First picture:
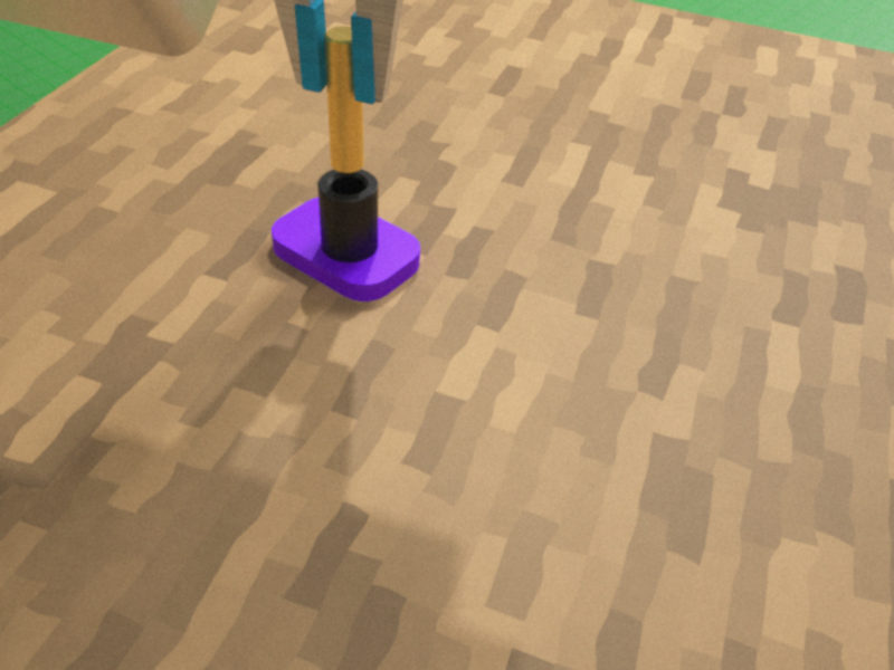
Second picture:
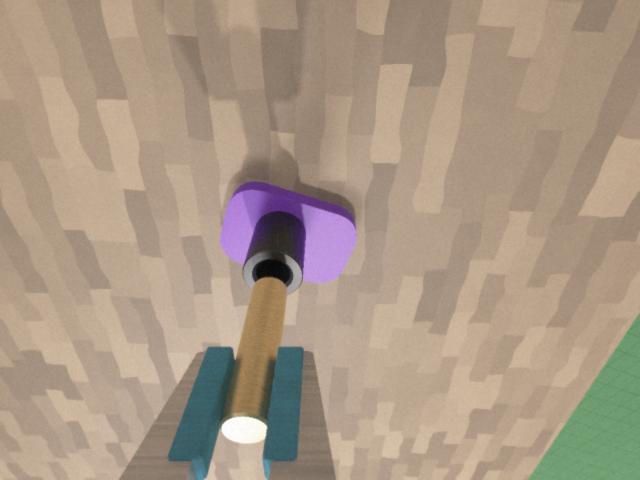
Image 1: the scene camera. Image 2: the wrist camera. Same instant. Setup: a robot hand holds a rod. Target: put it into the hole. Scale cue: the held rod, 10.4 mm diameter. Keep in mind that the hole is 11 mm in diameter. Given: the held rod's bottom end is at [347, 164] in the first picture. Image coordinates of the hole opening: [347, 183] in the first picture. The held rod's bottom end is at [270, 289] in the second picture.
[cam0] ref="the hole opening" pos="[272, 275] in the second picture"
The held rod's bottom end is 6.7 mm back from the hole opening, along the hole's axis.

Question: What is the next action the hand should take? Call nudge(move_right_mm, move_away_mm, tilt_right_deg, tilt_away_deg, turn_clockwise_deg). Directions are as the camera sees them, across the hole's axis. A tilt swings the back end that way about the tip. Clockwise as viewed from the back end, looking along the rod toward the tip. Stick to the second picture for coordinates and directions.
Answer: nudge(-0.1, -0.1, 0, 0, 0)
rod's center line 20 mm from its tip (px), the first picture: [345, 106]
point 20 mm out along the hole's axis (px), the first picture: [346, 127]
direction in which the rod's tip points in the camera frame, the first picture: [-0.05, 0.72, 0.69]
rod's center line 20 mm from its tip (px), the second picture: [260, 342]
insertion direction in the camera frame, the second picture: [0.00, -0.53, 0.85]
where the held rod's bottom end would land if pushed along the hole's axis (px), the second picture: [272, 275]
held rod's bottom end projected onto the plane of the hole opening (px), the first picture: [347, 183]
